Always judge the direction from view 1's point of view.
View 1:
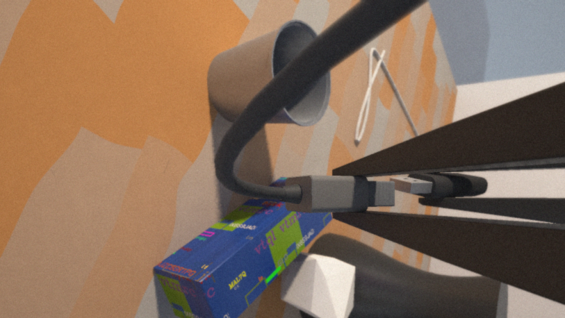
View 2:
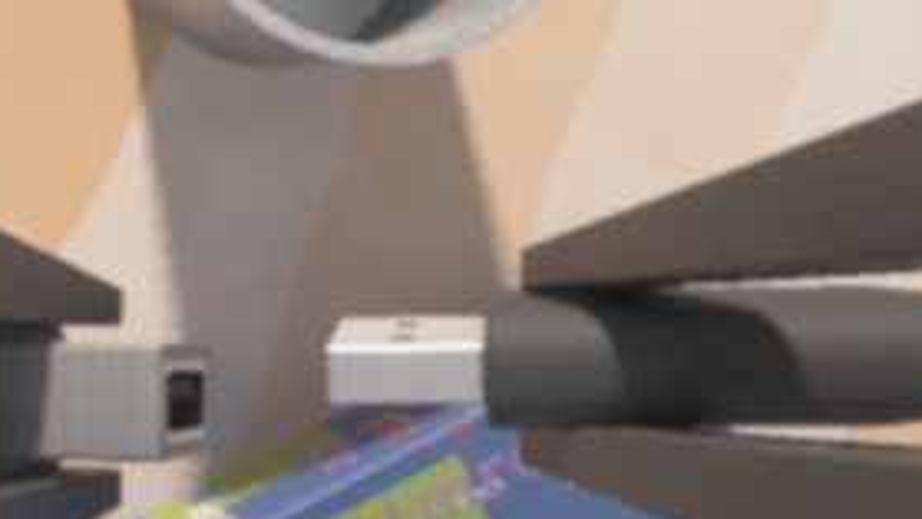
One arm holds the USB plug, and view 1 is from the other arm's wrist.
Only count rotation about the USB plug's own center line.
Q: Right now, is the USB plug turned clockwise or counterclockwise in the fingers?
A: Clockwise
